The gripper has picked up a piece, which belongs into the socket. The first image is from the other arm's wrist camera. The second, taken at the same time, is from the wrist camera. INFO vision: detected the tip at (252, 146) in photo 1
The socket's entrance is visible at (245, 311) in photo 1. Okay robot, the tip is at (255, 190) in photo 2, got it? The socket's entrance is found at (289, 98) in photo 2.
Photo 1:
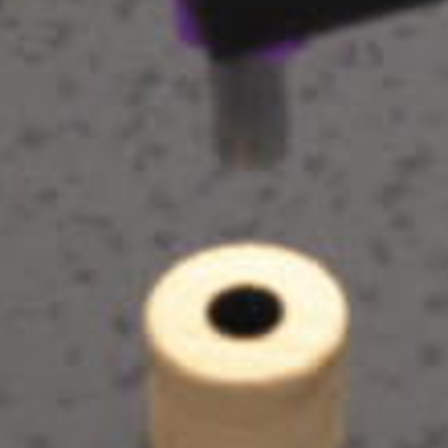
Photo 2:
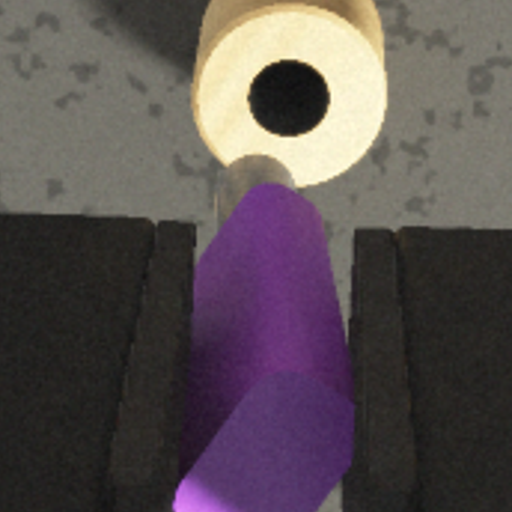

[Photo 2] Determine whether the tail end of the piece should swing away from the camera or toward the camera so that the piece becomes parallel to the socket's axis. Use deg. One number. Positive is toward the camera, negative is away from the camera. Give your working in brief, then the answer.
Tip at (255, 190)
30 mm back along its center line: (269, 452)
If it were straight, that would be at (235, 468)
The difference has a component of 16.9 px toward the camera
At about 22.33 px/mm, that's 16.9 / 22.33 = 0.8 mm
Its tail end leans asin(0.8 / 30) = 2° that way, so its tip points away from the camera
Answer: -2
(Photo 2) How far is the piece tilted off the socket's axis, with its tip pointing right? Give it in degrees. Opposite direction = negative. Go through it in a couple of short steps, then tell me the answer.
Tip at (255, 190)
30 mm back along its center line: (269, 452)
If it were straight, that would be at (235, 468)
The difference has a component of 32.4 px right
At about 24.5 px/mm, that's 32.4 / 24.5 = 1.3 mm
Its tail end leans asin(1.3 / 30) = 2° that way, so its tip points left
Answer: -2
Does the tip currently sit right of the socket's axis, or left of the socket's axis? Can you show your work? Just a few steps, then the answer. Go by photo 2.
Tip at (255, 190), socket at (289, 98)
Gap along the axis ≈ 14.1 mm
Pushed straight in, it lands at (262, 98)
Its miss has a component of 26.5 px left
Scale that way ≈ 17.23 px/mm
Offset = 26.5 / 17.23 = 1.5 mm
Answer: left
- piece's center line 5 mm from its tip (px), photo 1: (247, 74)
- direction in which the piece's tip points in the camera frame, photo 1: [-0.04, 0.80, 0.59]
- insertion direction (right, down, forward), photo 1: [-0.08, 0.78, 0.62]
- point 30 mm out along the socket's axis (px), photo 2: (279, 320)
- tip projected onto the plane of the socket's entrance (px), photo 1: (254, 330)
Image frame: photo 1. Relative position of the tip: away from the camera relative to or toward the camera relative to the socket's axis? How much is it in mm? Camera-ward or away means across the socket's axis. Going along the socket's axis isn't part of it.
toward, 1.5 mm
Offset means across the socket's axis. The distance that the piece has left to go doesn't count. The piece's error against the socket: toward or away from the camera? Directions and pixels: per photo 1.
Toward
